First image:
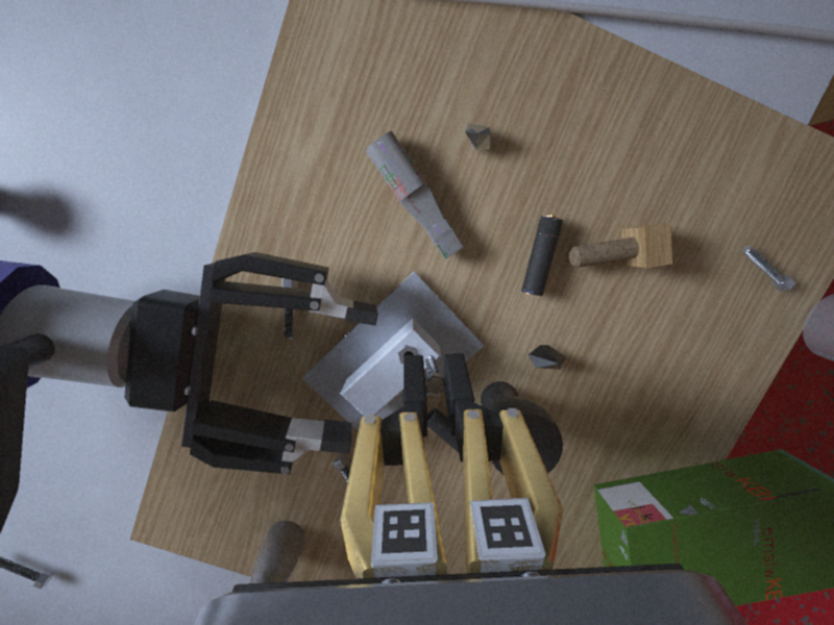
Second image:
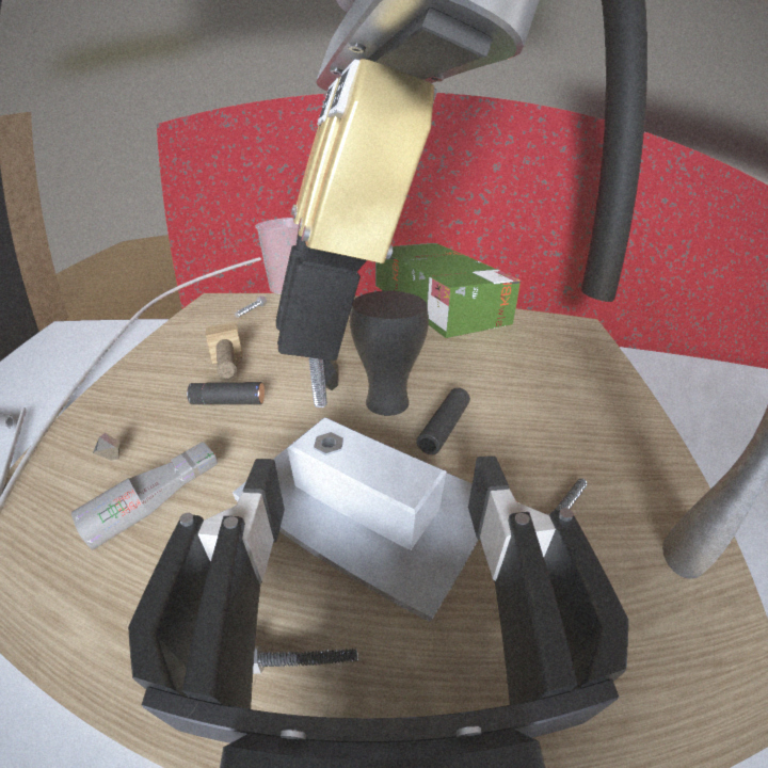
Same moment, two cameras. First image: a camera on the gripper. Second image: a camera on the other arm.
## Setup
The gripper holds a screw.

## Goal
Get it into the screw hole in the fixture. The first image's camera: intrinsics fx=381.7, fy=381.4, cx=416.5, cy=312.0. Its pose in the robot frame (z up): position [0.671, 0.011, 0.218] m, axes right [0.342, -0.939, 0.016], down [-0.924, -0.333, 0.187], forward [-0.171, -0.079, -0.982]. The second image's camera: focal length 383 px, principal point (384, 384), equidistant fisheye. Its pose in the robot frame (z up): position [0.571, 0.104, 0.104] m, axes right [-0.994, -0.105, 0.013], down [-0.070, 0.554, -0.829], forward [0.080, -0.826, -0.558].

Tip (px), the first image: (430, 360)
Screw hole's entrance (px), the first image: (408, 355)
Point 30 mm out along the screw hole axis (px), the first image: (408, 372)
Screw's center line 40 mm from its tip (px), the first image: (435, 385)
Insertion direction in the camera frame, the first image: [-0.02, -0.19, 0.98]
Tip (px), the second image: (320, 403)
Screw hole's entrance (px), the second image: (328, 442)
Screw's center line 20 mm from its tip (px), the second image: (316, 363)
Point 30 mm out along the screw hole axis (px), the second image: (322, 383)
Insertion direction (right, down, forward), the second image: [-0.01, 0.83, 0.56]
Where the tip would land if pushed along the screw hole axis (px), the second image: (322, 424)
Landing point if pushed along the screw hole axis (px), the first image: (429, 354)

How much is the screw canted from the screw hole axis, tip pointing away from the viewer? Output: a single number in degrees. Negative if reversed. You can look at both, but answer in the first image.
0

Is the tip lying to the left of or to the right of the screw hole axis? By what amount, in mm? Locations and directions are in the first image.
Right, 13 mm

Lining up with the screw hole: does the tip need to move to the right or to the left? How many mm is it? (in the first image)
Left, 13 mm

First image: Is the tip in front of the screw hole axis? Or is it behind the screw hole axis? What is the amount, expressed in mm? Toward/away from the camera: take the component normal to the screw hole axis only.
0 mm
